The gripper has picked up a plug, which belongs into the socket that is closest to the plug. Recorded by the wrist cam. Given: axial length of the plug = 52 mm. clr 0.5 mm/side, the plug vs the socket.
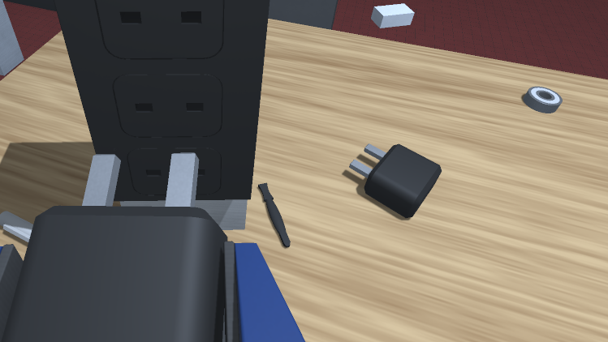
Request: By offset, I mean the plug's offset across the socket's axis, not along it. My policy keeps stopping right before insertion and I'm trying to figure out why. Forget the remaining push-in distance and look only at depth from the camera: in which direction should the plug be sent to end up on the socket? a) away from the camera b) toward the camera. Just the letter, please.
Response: b

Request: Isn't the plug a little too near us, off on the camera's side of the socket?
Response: No

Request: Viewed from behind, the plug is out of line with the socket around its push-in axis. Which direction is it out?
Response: Counterclockwise

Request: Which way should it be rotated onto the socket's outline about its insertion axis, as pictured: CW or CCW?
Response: CW

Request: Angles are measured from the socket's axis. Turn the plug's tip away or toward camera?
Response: away

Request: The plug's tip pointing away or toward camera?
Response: toward

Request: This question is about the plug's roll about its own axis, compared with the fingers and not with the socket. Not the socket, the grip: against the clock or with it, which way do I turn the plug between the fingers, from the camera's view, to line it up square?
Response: with

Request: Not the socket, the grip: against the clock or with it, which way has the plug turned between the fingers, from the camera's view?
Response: against

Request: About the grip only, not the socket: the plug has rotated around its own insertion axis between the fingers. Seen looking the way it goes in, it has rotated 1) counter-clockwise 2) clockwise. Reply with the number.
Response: 1

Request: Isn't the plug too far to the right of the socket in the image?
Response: Yes
